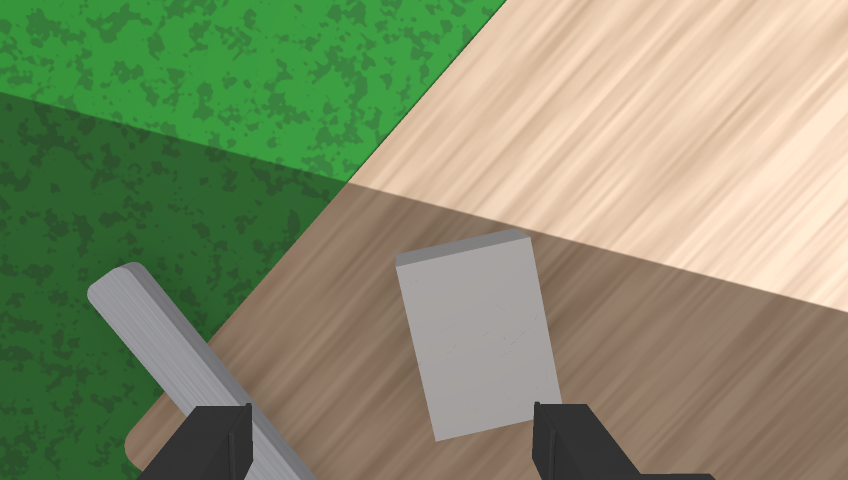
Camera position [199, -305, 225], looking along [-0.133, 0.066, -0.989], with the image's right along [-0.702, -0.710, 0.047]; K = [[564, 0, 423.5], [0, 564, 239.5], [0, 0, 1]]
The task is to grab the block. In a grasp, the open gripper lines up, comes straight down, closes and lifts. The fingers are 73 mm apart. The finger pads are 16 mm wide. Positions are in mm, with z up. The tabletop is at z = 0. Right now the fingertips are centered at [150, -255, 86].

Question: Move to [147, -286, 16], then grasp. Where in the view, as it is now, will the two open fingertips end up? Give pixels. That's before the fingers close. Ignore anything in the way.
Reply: [361, 293] and [552, 294]

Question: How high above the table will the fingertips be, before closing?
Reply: 16 mm

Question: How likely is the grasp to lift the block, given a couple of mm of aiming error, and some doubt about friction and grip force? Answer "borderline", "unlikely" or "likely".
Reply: likely

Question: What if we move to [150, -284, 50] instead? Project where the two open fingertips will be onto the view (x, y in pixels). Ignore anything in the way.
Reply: [344, 316] and [570, 317]

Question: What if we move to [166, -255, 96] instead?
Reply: [192, 409] and [499, 408]

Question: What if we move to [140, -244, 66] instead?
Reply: [269, 448] and [512, 445]

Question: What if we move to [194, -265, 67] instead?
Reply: [176, 274] and [437, 276]
